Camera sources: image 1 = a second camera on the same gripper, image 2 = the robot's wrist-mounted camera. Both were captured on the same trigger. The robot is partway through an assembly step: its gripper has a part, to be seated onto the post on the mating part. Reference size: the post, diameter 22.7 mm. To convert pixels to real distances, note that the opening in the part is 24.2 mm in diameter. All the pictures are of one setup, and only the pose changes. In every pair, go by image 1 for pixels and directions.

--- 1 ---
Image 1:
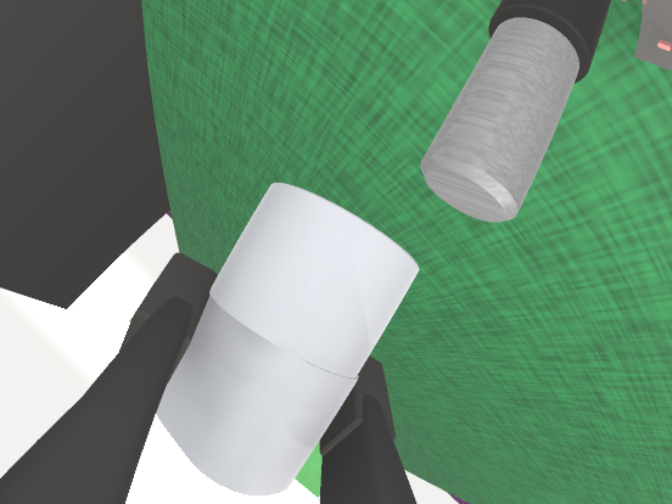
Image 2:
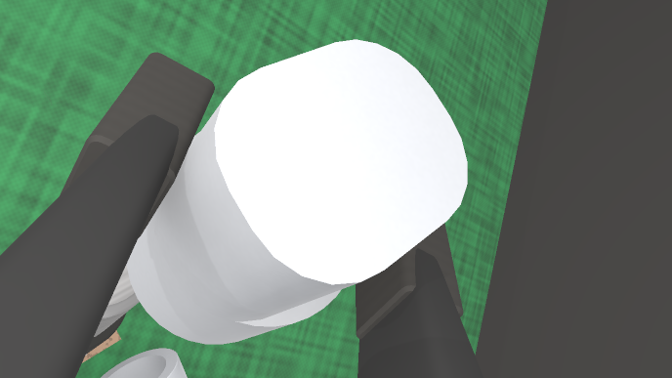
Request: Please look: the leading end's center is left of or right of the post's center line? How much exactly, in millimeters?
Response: 17.5 mm left
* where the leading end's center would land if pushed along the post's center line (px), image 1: (391, 149)
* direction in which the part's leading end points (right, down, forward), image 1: [0.50, -0.86, -0.06]

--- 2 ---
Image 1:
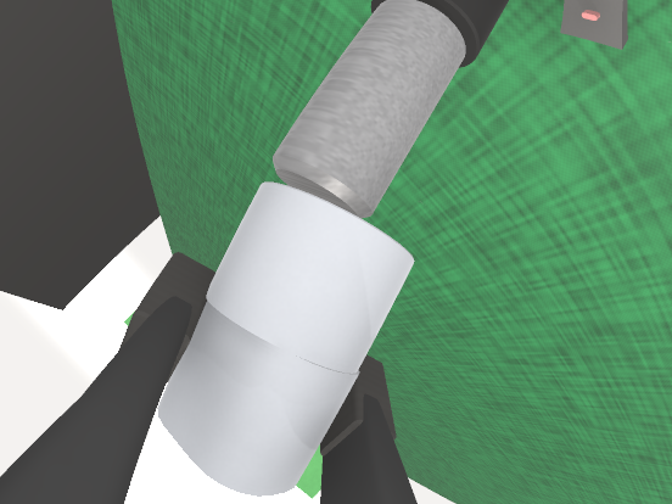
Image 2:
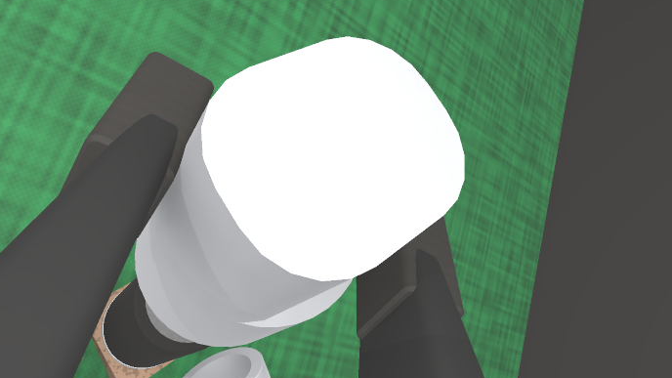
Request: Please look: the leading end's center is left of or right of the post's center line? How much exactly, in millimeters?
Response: 6.3 mm right
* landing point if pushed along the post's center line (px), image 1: (345, 210)
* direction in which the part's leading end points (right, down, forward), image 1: [0.46, -0.89, -0.08]

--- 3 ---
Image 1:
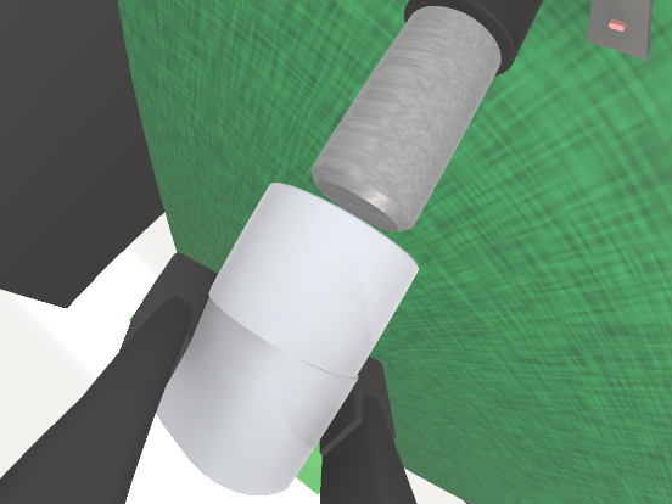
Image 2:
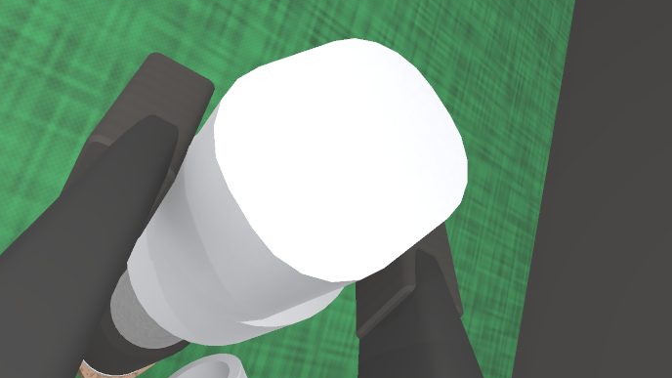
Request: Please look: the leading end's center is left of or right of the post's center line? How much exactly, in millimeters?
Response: 0.1 mm left
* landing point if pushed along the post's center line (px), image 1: (356, 206)
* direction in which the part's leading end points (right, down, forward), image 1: [0.50, -0.86, -0.07]

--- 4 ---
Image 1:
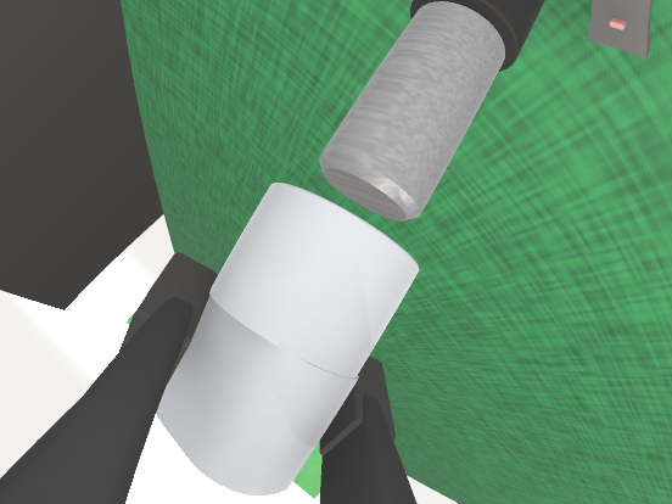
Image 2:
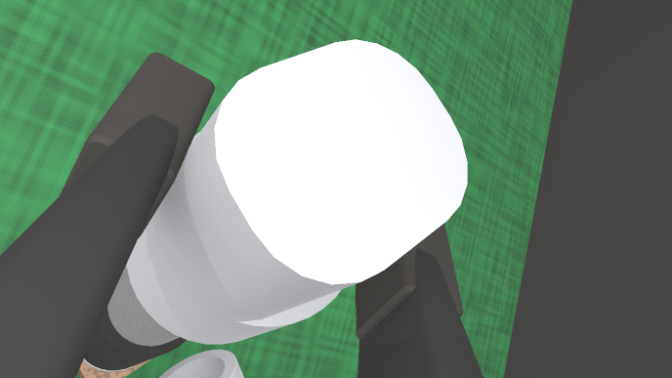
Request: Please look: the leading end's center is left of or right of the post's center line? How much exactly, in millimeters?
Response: 0.0 mm
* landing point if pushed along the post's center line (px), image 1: (364, 195)
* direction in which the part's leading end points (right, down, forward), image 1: [0.50, -0.86, -0.06]

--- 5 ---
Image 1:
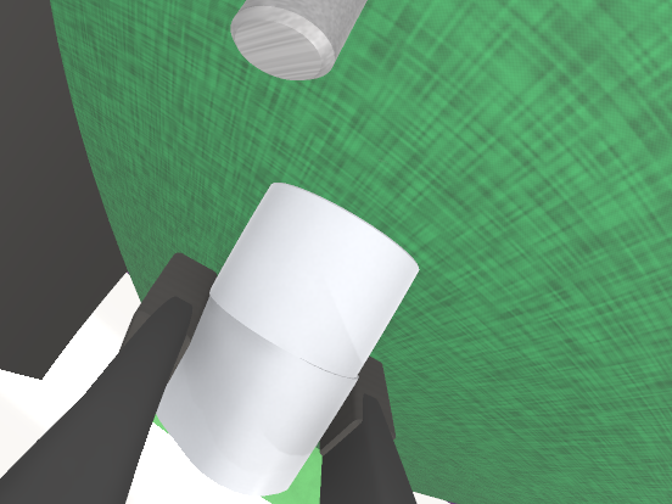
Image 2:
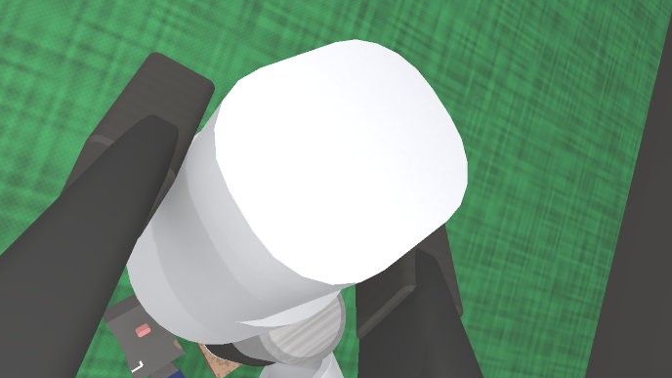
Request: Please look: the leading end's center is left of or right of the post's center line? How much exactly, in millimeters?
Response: 26.4 mm right
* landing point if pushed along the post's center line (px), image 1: (388, 114)
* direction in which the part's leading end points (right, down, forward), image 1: [0.50, -0.86, -0.06]
